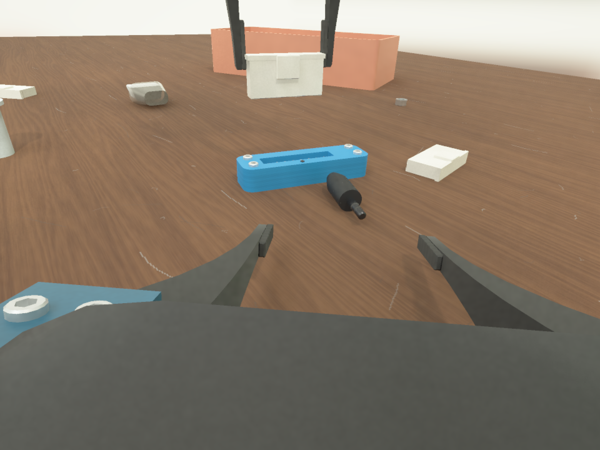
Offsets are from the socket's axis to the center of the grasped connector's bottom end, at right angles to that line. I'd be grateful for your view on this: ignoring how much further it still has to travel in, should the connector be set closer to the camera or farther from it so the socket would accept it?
closer

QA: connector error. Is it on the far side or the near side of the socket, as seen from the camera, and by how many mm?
Far side, 15 mm

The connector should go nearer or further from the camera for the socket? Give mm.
Nearer, 15 mm.

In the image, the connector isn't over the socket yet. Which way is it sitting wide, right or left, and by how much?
Left, 7 mm

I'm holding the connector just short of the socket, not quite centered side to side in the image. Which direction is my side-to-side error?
Leftward.

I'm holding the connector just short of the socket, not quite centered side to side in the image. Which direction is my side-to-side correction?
Rightward.
